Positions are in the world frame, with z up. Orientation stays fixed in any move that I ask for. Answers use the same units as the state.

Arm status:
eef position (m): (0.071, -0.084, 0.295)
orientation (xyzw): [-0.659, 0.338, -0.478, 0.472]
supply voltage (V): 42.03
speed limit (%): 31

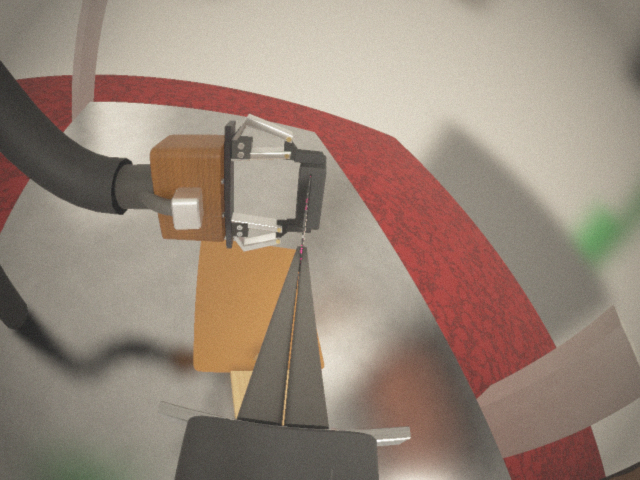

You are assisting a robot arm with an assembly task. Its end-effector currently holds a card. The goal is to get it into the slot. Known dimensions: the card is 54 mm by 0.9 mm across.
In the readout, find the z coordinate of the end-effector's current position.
0.295 m
